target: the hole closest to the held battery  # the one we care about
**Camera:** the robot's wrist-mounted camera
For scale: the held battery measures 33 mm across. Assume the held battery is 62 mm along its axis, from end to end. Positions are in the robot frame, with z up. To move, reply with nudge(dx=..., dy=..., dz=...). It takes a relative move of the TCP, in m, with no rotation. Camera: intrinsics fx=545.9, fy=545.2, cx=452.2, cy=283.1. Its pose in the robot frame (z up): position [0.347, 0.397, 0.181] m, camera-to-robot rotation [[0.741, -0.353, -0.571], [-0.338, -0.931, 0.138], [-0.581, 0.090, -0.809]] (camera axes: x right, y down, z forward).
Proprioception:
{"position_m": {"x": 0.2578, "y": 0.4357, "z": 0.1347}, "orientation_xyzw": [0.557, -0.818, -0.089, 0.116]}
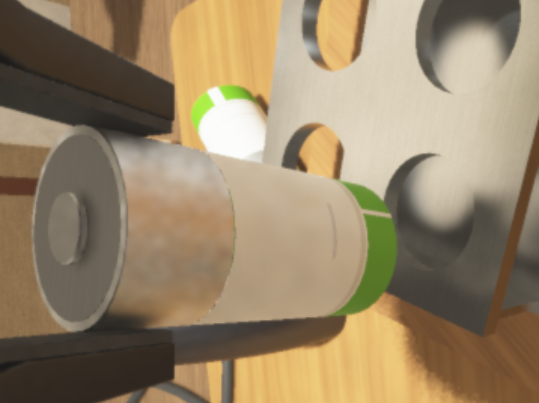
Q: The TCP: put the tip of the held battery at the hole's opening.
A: nudge(dx=0.0063, dy=0.0077, dz=-0.0287)

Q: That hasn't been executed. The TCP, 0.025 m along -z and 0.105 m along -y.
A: nudge(dx=0.0000, dy=-0.1050, dz=-0.0250)
